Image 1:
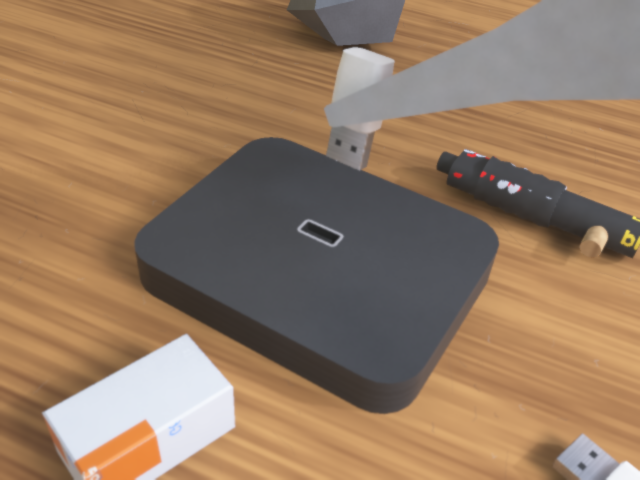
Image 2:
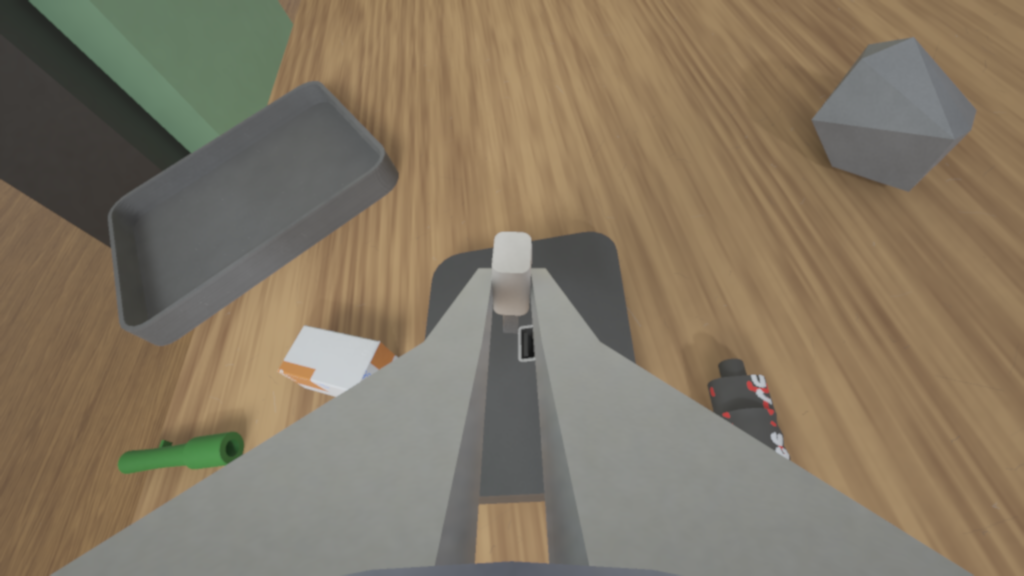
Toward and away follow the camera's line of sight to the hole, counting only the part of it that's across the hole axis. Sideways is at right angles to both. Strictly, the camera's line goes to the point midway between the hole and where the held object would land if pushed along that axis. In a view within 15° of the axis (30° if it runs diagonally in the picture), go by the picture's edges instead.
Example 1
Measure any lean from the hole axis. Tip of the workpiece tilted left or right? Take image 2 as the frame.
Left

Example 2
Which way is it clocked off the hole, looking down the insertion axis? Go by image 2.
Clockwise

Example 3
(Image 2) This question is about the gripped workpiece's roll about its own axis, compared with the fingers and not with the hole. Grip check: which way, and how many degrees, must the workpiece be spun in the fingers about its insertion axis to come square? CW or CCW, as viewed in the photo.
CCW 3.3°

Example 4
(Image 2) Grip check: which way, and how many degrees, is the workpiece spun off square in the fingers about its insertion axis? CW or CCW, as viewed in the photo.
CW 3.3°

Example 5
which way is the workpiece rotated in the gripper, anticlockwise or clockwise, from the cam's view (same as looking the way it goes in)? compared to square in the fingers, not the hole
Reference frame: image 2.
clockwise

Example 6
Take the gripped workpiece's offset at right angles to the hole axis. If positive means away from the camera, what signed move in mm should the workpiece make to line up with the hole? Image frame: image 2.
+6.1 mm

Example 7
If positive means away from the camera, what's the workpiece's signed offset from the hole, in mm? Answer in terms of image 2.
-6.1 mm

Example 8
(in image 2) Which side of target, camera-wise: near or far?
Near.
